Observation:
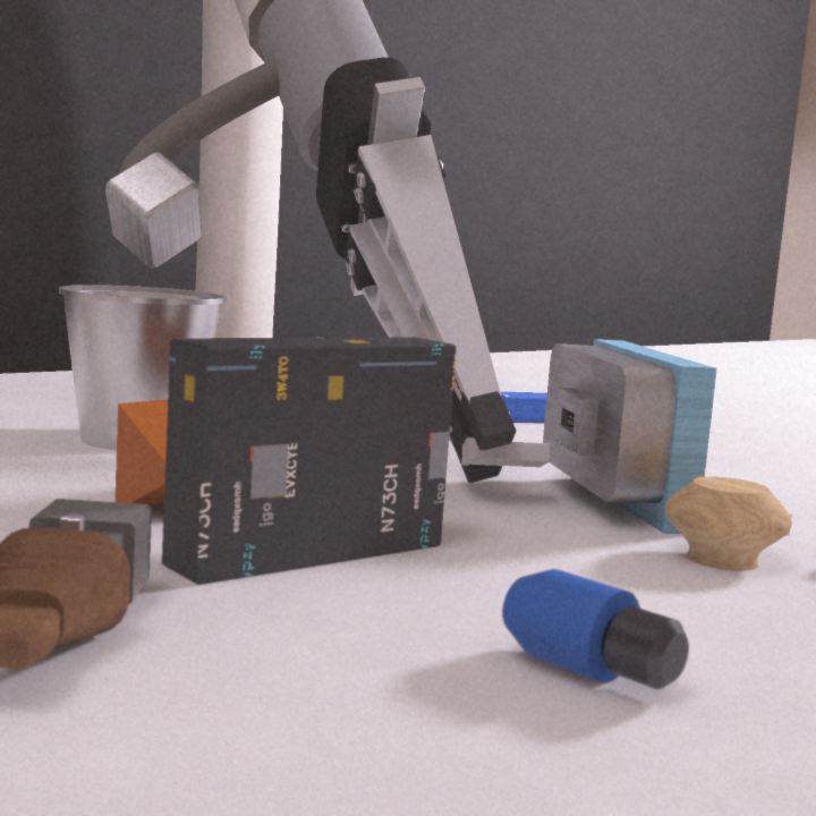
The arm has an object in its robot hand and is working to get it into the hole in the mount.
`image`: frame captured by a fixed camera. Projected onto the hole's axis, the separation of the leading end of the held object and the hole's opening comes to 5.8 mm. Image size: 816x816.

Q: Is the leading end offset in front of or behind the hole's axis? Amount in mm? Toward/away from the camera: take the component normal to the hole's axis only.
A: Behind, 5.0 mm

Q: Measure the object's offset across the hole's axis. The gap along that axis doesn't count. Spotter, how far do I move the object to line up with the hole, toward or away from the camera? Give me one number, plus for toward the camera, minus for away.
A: +5.0 mm

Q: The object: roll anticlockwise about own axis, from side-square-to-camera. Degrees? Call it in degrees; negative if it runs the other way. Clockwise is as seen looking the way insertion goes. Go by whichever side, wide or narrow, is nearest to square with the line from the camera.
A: +9

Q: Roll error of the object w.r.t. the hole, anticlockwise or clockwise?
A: Anticlockwise

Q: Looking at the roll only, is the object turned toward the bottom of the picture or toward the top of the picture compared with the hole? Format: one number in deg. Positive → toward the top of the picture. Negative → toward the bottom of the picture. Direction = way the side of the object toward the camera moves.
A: +20

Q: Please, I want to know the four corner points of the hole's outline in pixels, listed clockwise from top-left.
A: (562, 406), (575, 413), (573, 433), (560, 426)

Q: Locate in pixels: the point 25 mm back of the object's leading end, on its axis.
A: (472, 452)

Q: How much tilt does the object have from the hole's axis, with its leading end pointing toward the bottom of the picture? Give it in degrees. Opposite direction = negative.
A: +1

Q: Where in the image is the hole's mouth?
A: (567, 420)

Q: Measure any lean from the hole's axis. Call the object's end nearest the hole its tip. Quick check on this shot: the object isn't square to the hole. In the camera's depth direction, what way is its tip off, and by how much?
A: Toward the camera, 5°

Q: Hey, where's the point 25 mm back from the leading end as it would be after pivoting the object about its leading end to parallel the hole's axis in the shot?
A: (474, 453)

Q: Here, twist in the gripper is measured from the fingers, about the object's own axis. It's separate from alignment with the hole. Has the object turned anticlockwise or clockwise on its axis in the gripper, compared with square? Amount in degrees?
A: Clockwise, 20 degrees

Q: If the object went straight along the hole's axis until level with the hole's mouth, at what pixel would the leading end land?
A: (561, 456)

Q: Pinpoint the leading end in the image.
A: (545, 455)

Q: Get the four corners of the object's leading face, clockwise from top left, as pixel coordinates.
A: (540, 449), (549, 443), (549, 462), (540, 467)
